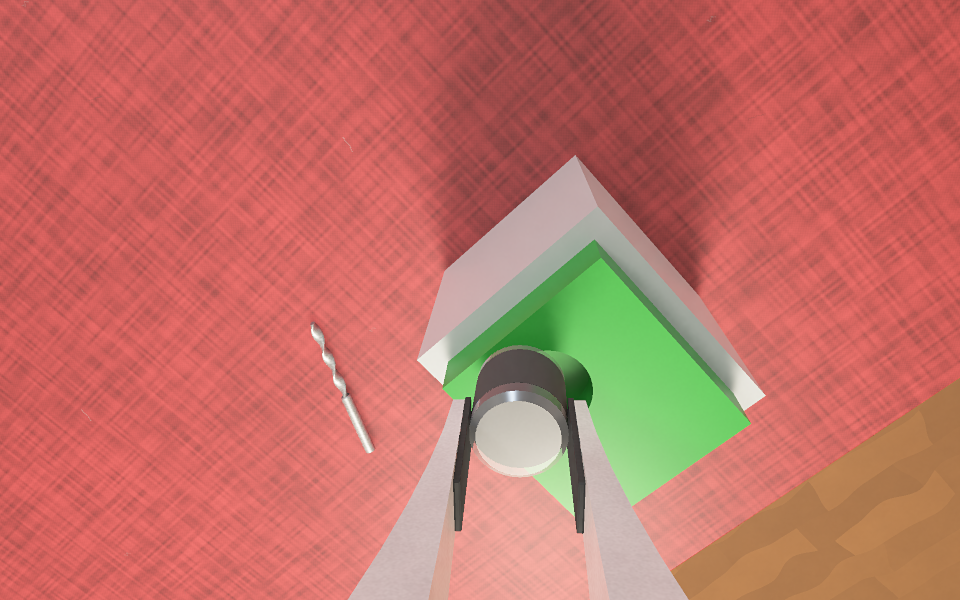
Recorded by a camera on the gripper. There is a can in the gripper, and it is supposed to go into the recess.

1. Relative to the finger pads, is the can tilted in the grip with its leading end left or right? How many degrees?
1° right

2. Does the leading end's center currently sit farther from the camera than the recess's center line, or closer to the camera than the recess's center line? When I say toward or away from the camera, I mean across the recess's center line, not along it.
closer

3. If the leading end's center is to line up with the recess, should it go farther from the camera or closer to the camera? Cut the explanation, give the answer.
farther

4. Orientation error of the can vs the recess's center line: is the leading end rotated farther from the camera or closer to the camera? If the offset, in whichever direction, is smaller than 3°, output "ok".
ok

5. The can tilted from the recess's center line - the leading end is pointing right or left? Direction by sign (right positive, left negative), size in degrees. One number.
1

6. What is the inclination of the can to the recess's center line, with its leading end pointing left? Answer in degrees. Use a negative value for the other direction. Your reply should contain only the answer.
-1

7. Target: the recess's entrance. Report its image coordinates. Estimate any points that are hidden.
(547, 391)

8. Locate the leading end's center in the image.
(521, 382)

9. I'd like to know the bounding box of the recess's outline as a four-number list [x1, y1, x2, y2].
[502, 350, 593, 431]

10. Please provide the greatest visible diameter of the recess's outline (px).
91

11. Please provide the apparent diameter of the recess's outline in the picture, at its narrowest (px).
80

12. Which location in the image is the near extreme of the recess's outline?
(546, 350)

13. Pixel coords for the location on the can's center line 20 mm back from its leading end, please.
(519, 414)

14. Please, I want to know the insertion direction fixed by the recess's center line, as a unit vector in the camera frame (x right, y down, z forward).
[0.05, -0.35, 0.93]

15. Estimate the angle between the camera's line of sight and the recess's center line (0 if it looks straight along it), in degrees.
28

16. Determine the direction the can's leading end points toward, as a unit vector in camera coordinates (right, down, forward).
[0.08, -0.36, 0.93]

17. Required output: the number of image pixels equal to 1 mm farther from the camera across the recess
2.8

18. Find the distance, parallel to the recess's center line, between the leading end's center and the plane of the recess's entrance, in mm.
6.0 mm

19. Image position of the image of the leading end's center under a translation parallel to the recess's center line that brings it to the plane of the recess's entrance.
(521, 373)
